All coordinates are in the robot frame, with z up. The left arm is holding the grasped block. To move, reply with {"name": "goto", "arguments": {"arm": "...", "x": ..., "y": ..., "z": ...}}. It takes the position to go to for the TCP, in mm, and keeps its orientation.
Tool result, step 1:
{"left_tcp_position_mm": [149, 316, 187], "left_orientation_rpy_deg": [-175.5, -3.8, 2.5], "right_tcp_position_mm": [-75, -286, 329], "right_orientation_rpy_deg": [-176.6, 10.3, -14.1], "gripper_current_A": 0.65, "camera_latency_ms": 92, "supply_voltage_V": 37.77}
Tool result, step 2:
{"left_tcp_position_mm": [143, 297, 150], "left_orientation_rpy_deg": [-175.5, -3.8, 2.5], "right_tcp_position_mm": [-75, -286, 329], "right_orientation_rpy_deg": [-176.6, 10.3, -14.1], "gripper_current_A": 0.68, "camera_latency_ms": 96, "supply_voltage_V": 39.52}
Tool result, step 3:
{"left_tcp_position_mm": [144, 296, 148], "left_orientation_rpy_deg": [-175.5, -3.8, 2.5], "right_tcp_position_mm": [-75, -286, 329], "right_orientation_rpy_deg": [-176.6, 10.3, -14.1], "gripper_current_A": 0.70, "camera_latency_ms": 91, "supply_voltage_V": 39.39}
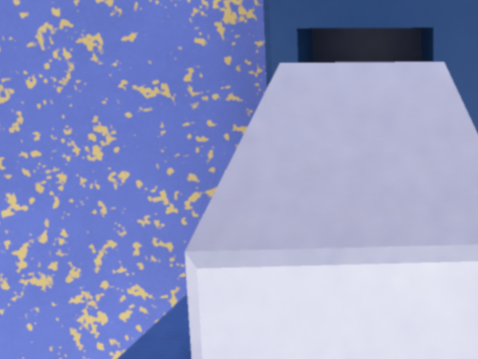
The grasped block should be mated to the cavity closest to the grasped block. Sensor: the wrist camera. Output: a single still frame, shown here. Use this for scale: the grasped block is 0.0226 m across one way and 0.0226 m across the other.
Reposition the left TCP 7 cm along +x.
{"name": "goto", "arguments": {"arm": "left", "x": 214, "y": 296, "z": 148}}
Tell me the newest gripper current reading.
0.70 A
